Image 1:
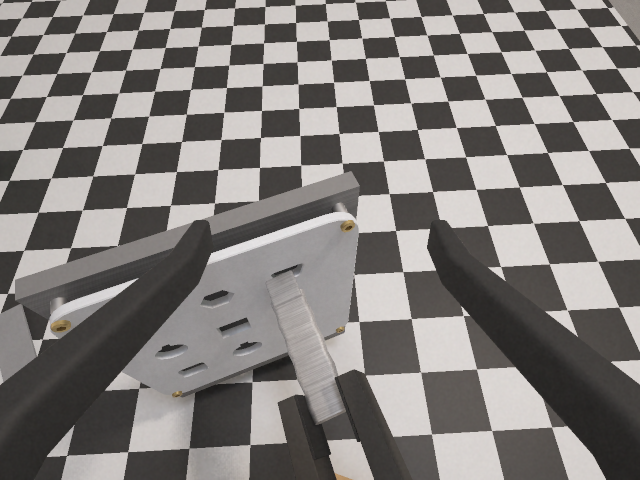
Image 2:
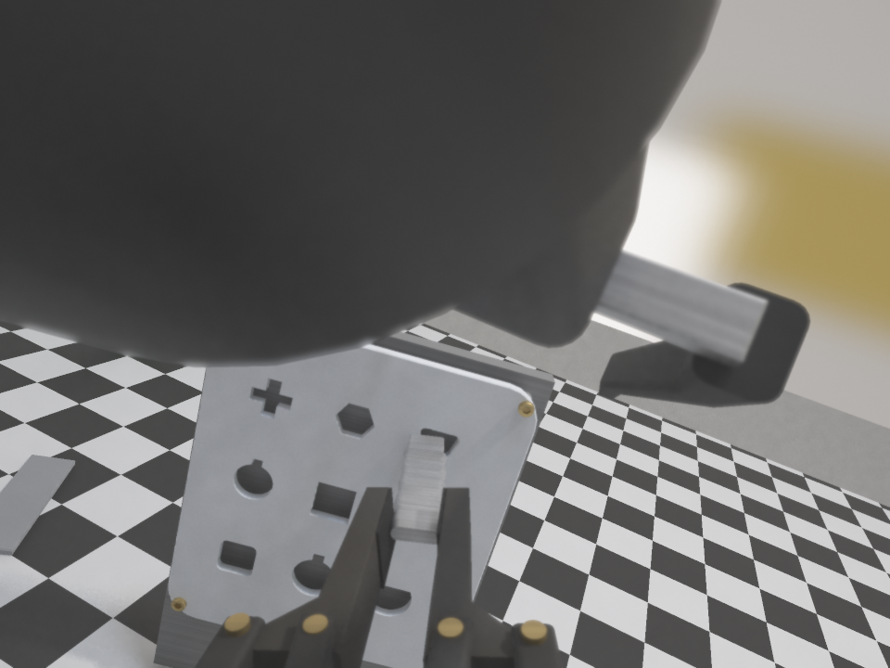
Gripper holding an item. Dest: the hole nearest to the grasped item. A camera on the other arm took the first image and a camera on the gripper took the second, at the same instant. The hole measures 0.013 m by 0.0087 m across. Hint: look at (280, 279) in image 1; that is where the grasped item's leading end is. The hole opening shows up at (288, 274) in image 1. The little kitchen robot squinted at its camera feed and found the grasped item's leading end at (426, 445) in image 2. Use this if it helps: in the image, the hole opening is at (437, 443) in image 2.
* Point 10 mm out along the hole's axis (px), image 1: (296, 295)
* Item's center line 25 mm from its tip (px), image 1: (302, 335)
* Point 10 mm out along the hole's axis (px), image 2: (435, 458)
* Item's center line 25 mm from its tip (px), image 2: (422, 480)
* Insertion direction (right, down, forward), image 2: [0.03, -0.31, 0.95]
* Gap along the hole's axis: 0.0006 m
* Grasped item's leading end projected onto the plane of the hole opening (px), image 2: (426, 444)
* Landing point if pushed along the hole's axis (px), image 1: (279, 278)

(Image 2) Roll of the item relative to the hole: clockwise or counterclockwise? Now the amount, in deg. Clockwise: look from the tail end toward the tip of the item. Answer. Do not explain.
9 degrees counterclockwise

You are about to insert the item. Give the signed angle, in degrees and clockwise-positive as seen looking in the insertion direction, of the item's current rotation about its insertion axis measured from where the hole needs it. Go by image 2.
-9°

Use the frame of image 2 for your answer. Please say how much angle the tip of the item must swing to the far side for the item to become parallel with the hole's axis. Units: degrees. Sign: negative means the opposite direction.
-3

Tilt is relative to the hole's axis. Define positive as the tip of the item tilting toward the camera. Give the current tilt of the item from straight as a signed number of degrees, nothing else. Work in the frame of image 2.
-3

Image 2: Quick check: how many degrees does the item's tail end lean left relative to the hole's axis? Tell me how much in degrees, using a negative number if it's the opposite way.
0

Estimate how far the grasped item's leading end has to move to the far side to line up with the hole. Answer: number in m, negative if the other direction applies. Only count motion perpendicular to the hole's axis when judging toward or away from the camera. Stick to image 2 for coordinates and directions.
-0.0006
